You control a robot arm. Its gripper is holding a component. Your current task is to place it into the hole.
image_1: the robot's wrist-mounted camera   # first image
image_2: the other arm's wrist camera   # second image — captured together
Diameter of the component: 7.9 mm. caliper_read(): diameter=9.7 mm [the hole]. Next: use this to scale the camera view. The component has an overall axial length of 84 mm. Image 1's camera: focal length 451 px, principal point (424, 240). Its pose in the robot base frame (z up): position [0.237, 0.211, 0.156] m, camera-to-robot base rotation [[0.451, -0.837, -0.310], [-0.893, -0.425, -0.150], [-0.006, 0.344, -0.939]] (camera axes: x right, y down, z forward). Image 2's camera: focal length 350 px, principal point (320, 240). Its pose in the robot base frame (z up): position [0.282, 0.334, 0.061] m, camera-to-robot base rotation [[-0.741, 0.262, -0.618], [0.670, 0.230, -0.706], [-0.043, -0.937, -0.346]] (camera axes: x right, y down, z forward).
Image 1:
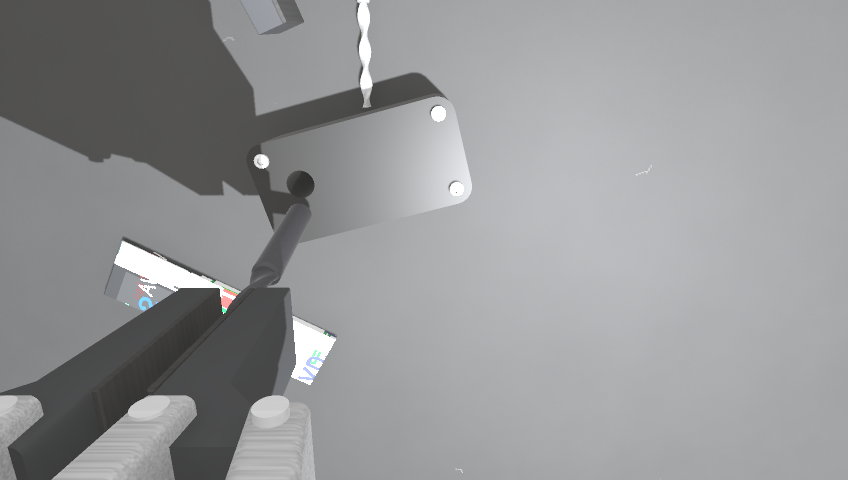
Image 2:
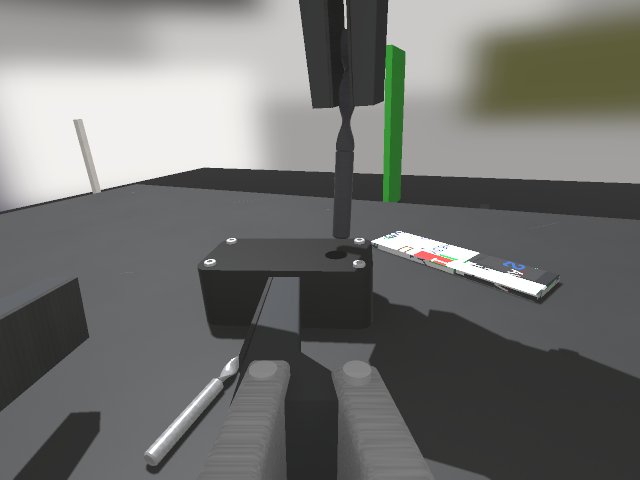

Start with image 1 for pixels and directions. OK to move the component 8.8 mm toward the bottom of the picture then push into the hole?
Not yet. That move goes the wrong way. Swing the component's back end 10° toward the top of the picture, pivoting on its leading end. Move the component 8.8 mm toward the top of the picture. Then push it straight in.
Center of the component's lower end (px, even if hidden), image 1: (300, 212)
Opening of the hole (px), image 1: (300, 184)
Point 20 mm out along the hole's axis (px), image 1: (283, 199)
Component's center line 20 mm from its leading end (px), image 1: (284, 242)
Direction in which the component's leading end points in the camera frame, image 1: [0.02, -0.50, 0.86]
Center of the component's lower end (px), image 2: (341, 237)
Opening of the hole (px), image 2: (336, 254)
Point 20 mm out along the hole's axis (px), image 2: (334, 209)
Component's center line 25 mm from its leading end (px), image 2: (343, 181)
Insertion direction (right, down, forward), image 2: [0.04, 0.94, 0.35]
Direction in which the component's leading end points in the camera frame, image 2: [-0.03, 0.98, 0.19]
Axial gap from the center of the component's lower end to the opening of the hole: 4.7 mm
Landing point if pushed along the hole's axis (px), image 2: (341, 247)
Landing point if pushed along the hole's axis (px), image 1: (304, 208)
